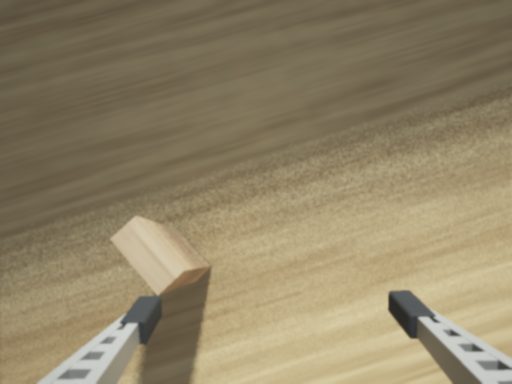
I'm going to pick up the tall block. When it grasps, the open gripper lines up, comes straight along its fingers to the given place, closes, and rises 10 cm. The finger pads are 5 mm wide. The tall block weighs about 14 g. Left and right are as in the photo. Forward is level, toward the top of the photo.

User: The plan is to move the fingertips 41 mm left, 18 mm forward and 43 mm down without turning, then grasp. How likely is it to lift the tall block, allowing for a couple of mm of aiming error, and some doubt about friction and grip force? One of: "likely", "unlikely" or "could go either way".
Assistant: likely

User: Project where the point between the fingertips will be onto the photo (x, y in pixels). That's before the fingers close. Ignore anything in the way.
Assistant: (187, 252)

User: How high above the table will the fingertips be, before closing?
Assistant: 26 mm
